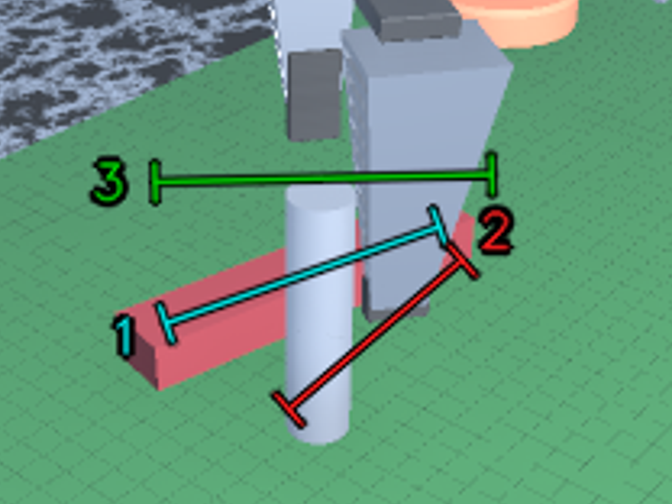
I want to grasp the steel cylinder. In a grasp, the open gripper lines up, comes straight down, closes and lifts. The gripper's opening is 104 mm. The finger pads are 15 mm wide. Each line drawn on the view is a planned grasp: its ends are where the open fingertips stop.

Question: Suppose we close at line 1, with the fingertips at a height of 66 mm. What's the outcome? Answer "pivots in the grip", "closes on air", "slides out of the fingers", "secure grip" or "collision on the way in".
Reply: secure grip
